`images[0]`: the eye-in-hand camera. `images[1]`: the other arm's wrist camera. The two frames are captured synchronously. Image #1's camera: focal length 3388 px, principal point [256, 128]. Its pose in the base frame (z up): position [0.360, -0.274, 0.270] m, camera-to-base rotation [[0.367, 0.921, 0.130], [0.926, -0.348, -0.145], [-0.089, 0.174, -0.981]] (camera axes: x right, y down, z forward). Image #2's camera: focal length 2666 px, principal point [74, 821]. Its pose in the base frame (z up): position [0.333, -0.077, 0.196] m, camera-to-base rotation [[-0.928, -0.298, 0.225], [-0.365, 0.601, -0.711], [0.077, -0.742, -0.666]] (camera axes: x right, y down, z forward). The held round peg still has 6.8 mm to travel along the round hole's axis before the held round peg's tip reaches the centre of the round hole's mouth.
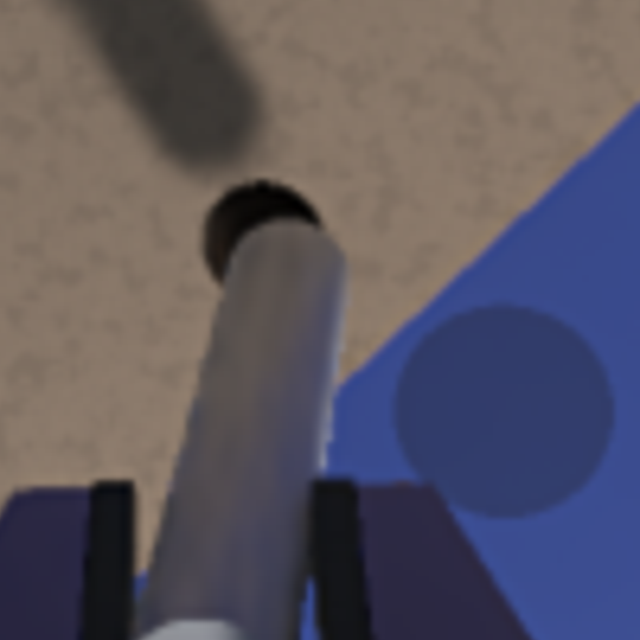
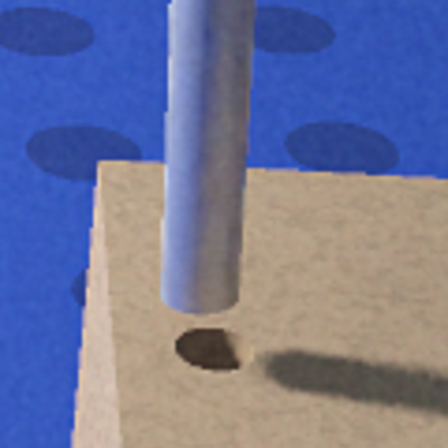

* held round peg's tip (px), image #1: [288, 279]
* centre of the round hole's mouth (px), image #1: [262, 241]
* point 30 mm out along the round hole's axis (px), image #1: [218, 348]
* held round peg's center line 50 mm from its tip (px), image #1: [230, 564]
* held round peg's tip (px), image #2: [200, 295]
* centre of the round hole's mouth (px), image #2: [214, 349]
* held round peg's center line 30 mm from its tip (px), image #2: [212, 12]
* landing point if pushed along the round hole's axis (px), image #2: [192, 352]
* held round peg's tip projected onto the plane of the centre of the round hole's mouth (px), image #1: [296, 257]

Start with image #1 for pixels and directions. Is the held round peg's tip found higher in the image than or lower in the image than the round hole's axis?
lower

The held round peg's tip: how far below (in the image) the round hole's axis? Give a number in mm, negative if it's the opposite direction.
1.0

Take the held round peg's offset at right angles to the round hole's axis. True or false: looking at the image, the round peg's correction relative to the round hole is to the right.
False

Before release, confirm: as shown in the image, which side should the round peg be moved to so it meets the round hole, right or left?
Left

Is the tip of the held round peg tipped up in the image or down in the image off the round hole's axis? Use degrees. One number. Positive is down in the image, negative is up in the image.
-4

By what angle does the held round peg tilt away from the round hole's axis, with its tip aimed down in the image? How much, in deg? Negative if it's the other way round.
-4
